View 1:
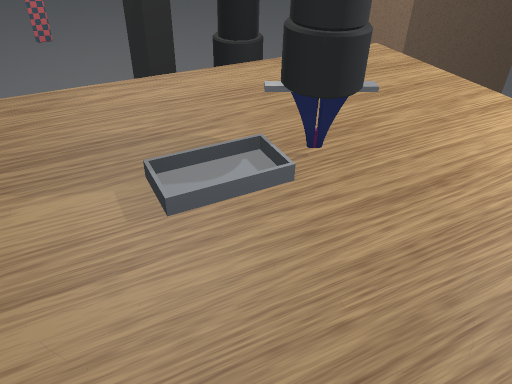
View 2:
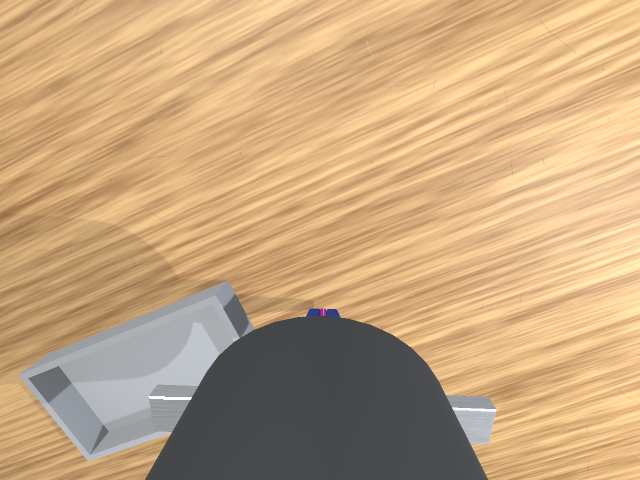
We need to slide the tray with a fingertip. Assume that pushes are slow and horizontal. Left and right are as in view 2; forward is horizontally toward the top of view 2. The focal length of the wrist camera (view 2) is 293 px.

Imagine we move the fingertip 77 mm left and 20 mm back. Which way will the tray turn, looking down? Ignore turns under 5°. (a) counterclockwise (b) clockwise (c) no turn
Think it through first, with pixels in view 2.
The push goes from [323, 312] to [188, 342].
In view 2, it goes mostly left.
The center of mass is at [158, 370]. Projected to the push's height, it's at [155, 374].
The push's line passes above the center of mass.
Pushing left, above the center of mass, turns it counterclockwise.
Answer: a

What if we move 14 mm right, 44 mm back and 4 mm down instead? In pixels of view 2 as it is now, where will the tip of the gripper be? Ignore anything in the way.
[346, 376]

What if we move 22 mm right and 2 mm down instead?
[363, 311]
